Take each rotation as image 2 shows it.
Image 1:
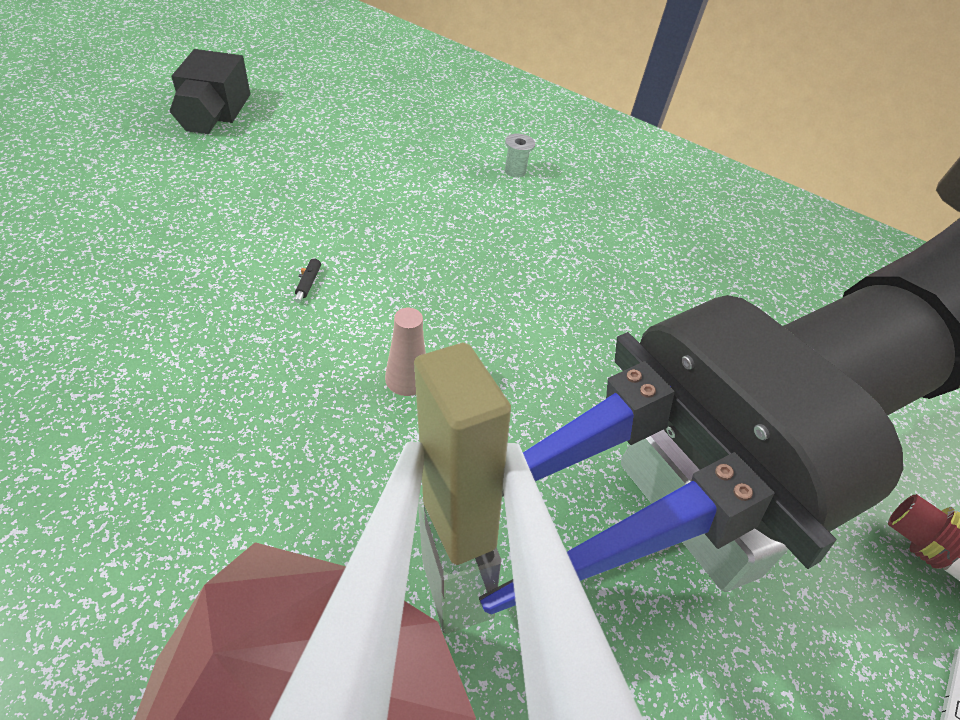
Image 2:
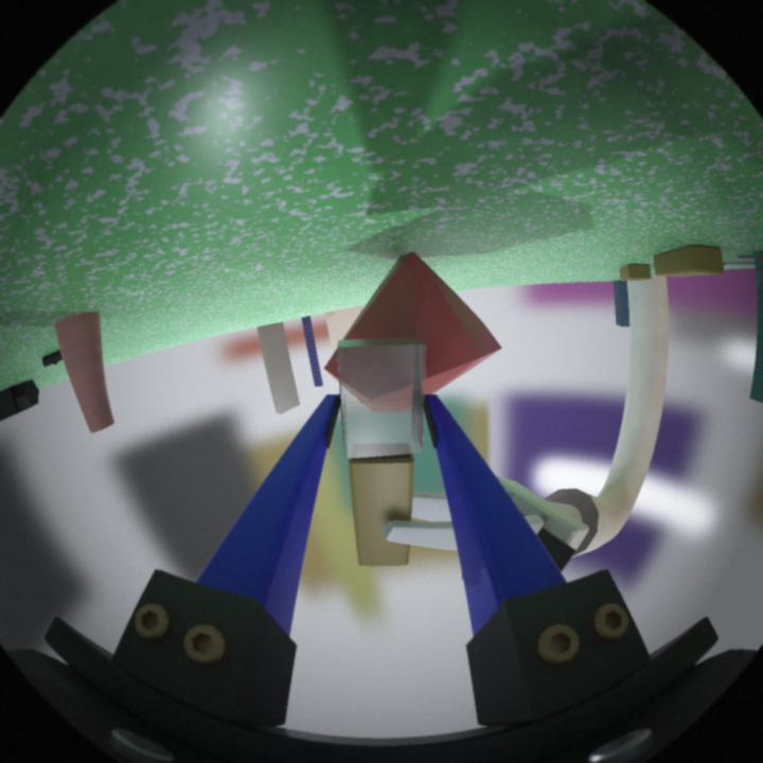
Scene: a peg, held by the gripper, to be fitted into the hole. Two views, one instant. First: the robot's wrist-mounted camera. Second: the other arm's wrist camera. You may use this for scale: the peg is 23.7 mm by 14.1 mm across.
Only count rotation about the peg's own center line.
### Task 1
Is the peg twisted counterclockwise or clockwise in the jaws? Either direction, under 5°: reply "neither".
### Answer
Clockwise

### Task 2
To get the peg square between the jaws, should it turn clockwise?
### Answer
No
